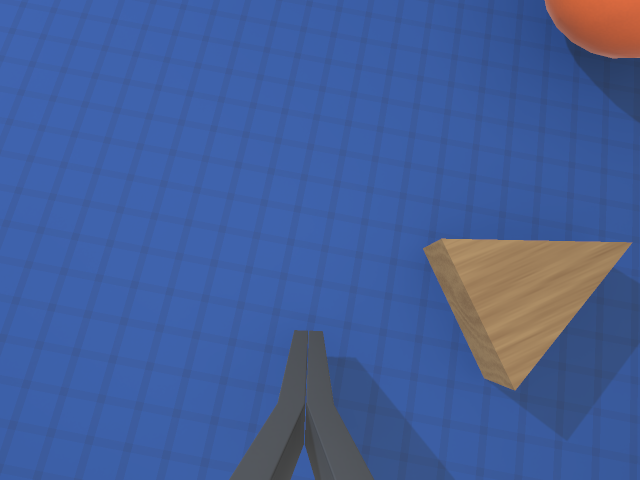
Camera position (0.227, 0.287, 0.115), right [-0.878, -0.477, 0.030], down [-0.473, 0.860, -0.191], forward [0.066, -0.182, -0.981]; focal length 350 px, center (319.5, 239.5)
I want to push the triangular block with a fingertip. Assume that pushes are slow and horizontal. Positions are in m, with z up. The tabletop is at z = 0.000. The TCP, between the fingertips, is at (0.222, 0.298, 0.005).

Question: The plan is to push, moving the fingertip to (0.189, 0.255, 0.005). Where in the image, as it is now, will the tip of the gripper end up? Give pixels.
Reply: (462, 275)

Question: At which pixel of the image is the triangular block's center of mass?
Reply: (513, 289)

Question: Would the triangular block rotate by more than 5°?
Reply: Yes.
